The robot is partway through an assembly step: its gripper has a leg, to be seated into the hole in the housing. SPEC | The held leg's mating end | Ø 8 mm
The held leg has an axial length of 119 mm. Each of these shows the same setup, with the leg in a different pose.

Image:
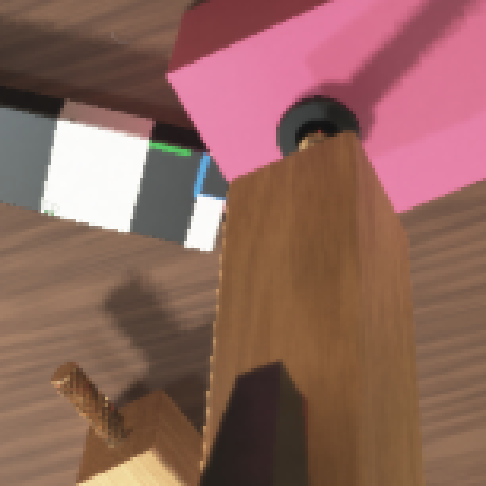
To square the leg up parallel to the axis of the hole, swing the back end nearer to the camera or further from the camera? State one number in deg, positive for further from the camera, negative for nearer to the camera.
0
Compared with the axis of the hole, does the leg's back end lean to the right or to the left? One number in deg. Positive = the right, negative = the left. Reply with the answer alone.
0
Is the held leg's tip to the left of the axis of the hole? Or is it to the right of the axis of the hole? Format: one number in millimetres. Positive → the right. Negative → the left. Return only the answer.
0.2
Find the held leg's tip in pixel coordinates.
[319, 149]
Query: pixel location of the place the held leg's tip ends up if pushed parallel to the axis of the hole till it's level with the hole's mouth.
[319, 141]
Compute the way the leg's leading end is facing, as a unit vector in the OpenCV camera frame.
[0.00, -0.58, 0.82]

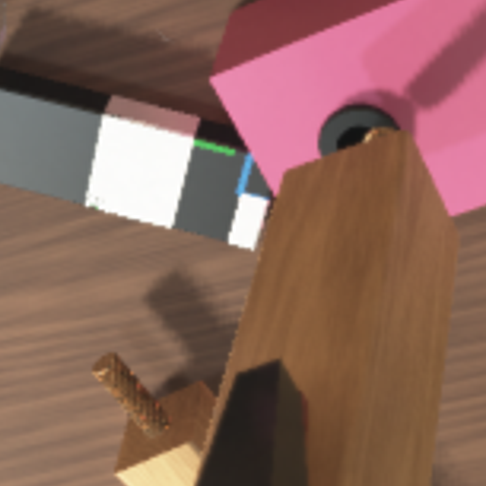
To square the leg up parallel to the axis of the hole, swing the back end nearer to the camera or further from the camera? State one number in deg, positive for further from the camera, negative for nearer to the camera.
0
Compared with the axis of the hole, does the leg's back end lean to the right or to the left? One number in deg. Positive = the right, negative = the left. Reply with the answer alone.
-4
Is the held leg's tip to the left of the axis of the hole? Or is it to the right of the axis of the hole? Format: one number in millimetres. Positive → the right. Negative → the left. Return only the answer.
4.7
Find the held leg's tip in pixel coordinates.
[384, 144]
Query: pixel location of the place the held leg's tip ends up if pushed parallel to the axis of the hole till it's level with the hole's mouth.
[384, 137]
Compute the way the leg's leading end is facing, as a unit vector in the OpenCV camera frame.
[0.13, -0.59, 0.80]

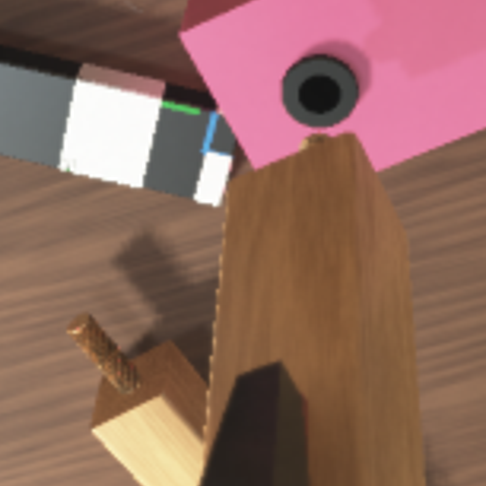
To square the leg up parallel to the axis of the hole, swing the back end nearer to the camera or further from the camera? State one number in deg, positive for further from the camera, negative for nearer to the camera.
0
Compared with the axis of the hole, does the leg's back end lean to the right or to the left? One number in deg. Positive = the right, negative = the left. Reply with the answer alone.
0
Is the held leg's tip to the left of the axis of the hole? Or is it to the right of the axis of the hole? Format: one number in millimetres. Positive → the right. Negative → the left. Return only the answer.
0.0
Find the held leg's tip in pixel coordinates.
[319, 149]
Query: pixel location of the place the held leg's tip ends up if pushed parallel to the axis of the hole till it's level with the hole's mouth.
[319, 94]
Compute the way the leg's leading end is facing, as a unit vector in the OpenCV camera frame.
[0.00, -0.58, 0.82]

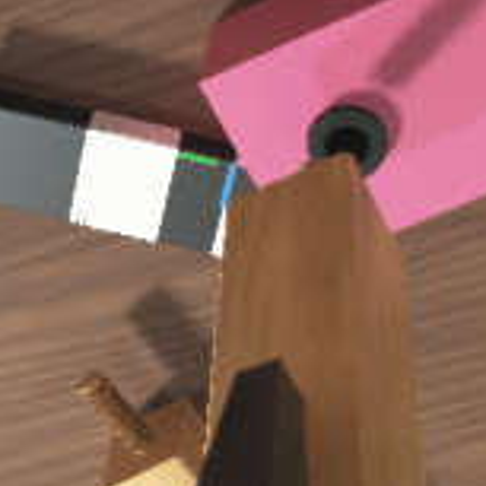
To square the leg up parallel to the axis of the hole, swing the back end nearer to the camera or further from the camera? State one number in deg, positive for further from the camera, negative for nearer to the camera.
2
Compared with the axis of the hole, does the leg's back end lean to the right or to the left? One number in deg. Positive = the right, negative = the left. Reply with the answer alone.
0
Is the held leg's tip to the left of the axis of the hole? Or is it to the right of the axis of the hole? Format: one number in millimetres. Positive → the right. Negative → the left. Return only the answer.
-6.6
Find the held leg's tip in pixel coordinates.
[314, 176]
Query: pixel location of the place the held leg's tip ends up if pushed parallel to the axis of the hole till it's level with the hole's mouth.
[314, 158]
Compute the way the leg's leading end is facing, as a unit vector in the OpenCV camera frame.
[-0.01, -0.53, 0.85]

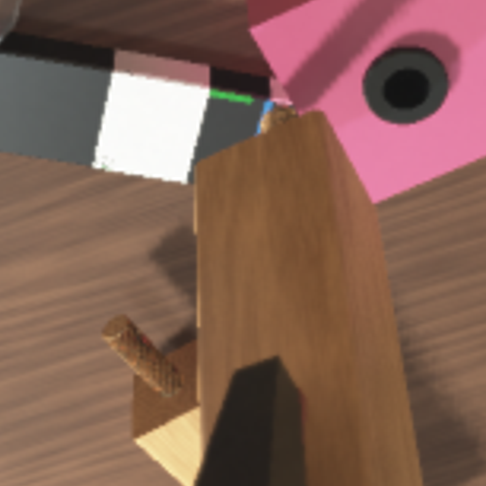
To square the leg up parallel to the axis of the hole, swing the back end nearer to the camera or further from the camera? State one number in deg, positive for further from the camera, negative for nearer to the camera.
3
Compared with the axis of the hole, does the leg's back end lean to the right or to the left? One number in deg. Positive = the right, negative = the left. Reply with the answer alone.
-1
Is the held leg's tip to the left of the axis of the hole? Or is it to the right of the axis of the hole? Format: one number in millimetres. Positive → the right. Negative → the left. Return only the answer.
-24.7
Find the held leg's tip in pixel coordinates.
[280, 123]
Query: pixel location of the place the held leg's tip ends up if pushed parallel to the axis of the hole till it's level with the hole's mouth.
[280, 122]
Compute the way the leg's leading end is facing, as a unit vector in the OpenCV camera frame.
[-0.07, -0.62, 0.78]

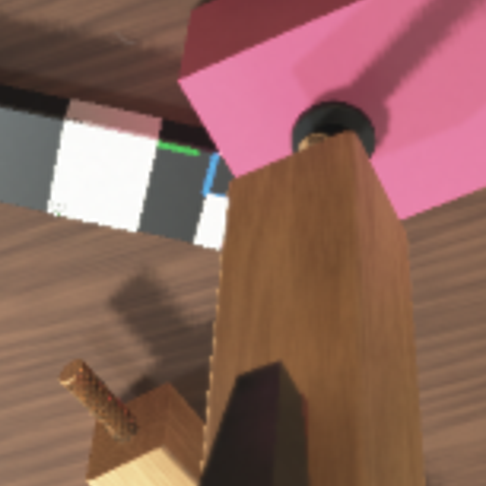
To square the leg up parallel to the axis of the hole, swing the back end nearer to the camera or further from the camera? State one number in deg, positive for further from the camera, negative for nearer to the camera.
2
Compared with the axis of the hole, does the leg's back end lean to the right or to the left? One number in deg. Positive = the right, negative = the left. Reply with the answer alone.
-1
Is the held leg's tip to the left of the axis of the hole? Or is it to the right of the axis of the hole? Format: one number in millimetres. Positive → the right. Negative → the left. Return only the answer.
-2.7
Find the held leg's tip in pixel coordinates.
[319, 149]
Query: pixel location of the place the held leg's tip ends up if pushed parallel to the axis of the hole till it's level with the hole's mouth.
[319, 148]
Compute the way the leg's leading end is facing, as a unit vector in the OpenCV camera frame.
[0.00, -0.58, 0.82]

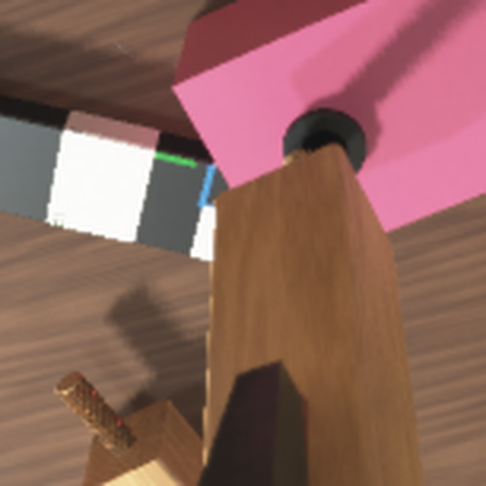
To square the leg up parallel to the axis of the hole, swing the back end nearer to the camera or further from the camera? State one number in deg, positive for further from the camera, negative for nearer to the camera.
2
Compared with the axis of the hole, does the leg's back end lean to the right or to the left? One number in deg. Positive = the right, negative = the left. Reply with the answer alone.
2
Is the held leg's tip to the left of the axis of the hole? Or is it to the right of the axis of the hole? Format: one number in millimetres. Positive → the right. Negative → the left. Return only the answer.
-4.4
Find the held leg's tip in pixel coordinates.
[301, 167]
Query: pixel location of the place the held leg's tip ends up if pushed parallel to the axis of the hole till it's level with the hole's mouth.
[302, 161]
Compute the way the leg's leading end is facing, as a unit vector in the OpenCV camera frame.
[-0.04, -0.54, 0.84]
